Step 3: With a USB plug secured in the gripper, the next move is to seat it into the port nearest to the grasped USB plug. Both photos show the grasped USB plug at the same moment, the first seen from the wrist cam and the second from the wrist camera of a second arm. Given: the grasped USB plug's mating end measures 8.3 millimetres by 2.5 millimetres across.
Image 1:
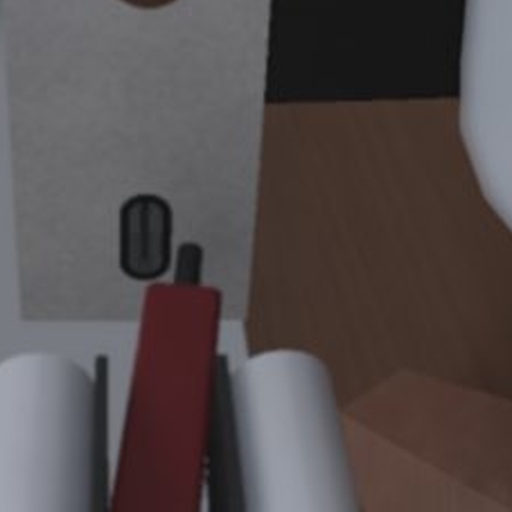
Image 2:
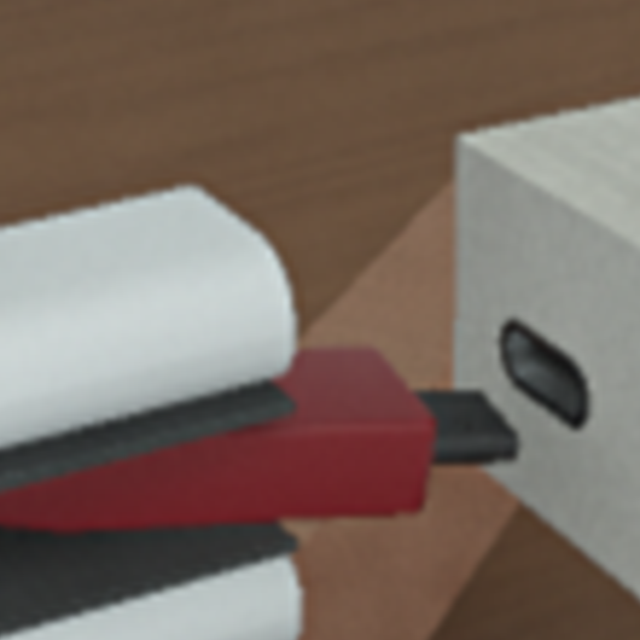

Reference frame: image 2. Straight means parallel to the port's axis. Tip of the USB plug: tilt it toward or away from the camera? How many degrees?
Away, 5°
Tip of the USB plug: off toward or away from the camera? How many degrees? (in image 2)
Toward, 5°
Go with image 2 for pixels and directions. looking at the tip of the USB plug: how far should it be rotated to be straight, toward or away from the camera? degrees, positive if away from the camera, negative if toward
+5°
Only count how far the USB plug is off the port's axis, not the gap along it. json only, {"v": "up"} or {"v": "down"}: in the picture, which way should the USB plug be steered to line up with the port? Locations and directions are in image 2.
{"v": "up"}
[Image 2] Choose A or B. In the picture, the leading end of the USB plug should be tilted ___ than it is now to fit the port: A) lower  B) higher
B
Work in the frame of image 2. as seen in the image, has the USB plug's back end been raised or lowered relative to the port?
it's been raised.
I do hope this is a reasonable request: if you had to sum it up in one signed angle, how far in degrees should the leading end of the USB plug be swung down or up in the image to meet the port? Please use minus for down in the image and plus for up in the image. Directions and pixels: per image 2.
+12°
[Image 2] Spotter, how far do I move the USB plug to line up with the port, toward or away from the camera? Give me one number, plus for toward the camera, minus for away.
+4.2 mm
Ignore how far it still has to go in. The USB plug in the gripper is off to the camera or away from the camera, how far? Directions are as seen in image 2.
Away from the camera, 4.2 mm.
